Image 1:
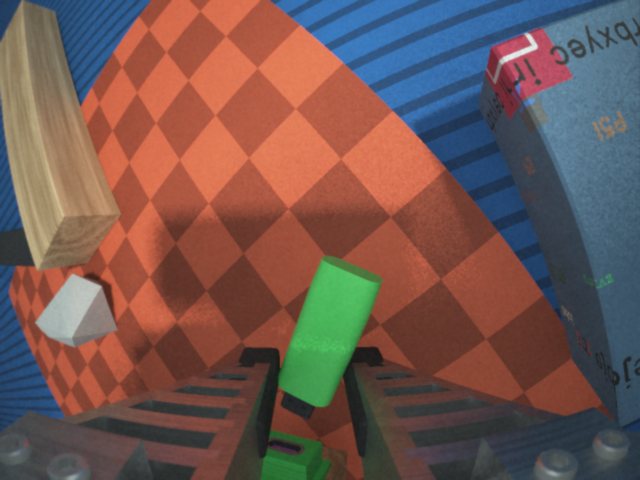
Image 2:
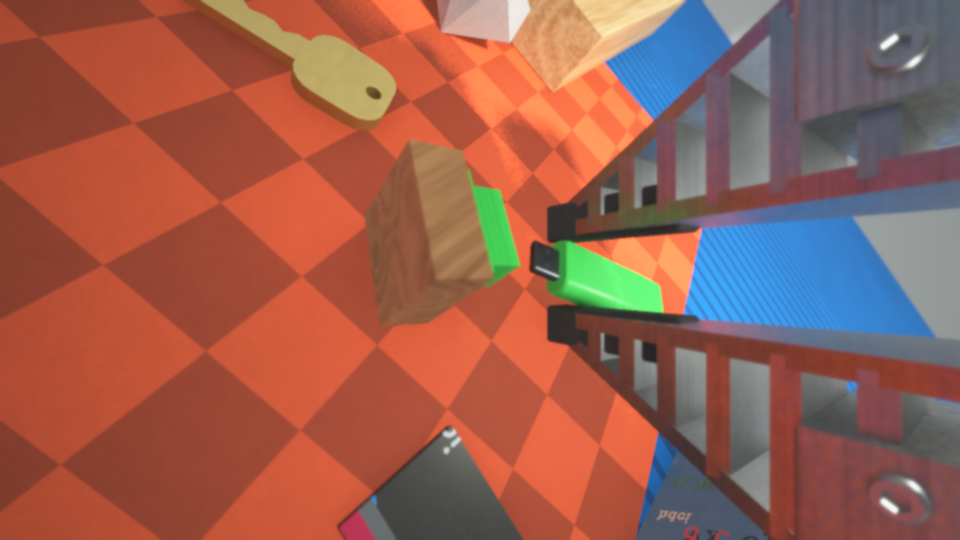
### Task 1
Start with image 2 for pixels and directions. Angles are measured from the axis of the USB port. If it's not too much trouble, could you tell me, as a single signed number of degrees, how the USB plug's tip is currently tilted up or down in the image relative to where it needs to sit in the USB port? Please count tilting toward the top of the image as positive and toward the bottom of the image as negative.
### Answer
+18°
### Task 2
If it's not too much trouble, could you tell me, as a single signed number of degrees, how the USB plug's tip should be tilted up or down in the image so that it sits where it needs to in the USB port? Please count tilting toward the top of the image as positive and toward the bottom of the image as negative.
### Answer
-18°
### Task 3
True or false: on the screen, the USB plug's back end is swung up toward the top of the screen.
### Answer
False
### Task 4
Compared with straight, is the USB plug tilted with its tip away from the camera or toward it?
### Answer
It's tilted with its tip away from the camera.
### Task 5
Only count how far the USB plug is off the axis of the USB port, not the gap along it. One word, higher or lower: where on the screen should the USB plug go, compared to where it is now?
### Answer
higher
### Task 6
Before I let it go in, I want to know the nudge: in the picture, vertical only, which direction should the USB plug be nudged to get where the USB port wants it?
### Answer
Up
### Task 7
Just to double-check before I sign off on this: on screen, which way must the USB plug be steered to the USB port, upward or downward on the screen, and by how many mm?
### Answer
Upward, 3.1 mm
